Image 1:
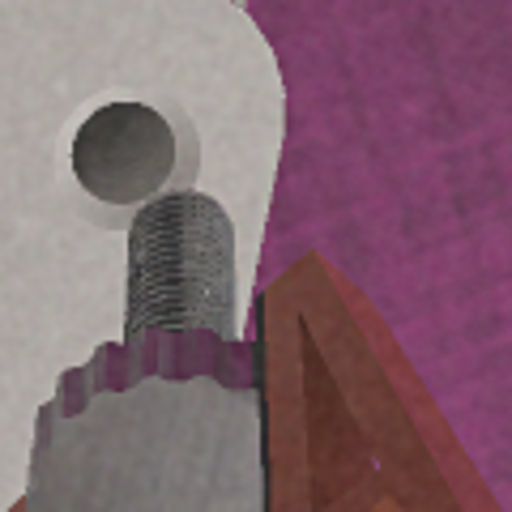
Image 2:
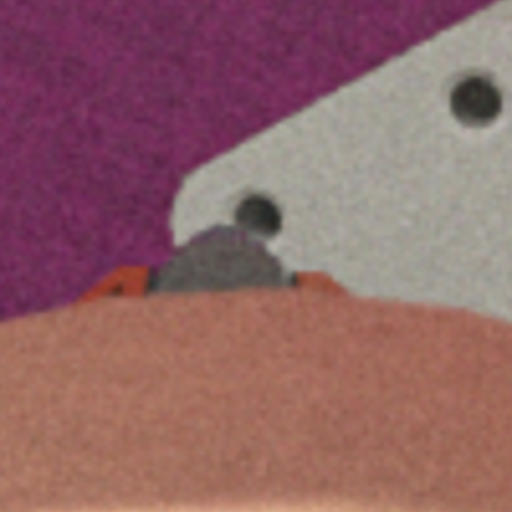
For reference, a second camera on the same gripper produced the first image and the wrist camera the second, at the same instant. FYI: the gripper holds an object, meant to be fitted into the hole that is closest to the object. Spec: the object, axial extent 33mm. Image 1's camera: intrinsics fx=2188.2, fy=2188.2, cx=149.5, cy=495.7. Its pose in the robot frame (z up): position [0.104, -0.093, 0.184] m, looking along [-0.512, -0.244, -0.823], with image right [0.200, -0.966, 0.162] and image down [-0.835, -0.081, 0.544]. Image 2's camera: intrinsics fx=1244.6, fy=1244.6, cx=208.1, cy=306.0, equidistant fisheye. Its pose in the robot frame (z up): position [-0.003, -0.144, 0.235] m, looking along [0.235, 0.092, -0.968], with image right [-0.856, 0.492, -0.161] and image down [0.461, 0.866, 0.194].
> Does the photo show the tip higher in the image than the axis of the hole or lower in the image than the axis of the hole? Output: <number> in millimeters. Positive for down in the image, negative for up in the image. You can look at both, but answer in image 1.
-0.2

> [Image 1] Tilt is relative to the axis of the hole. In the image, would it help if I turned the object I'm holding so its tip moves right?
No

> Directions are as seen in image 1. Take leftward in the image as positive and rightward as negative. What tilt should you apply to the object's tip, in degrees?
12°

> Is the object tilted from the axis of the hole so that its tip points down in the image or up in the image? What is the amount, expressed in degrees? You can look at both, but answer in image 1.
up, 12 deg

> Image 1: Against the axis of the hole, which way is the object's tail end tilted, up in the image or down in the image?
down
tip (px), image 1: (181, 233)
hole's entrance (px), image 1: (127, 159)
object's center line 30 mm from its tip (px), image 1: (180, 470)
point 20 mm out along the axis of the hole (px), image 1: (175, 234)
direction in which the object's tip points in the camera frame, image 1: [0.01, -0.60, 0.80]
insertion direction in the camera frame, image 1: [-0.19, -0.42, 0.89]
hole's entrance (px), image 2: (254, 222)
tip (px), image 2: (220, 246)
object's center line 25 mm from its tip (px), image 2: (222, 289)
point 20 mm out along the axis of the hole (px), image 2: (223, 246)
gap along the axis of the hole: 20.4 mm
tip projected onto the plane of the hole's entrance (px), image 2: (252, 221)
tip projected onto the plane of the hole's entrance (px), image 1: (131, 156)
